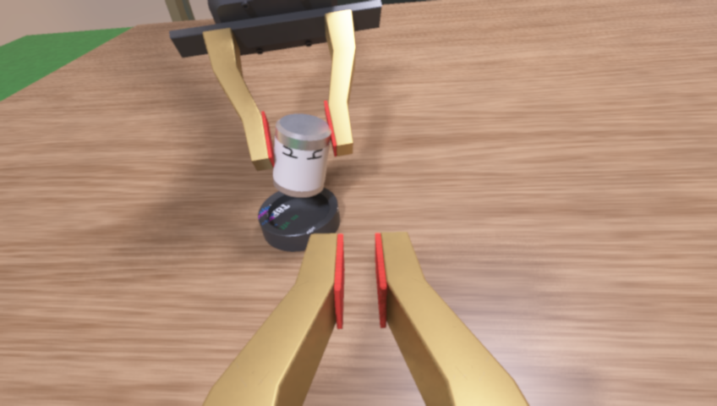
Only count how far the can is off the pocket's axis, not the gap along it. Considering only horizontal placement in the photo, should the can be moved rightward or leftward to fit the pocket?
It should be moved leftward.
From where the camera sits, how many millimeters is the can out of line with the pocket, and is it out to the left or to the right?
3.7 mm, to the right
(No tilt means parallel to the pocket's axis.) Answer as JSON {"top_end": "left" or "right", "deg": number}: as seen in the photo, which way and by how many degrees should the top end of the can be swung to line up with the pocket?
{"top_end": "left", "deg": 15.2}
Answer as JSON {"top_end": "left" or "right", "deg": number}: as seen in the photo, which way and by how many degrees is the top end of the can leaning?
{"top_end": "right", "deg": 15.2}
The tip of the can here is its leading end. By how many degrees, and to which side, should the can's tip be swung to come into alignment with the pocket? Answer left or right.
15.2 degrees, right
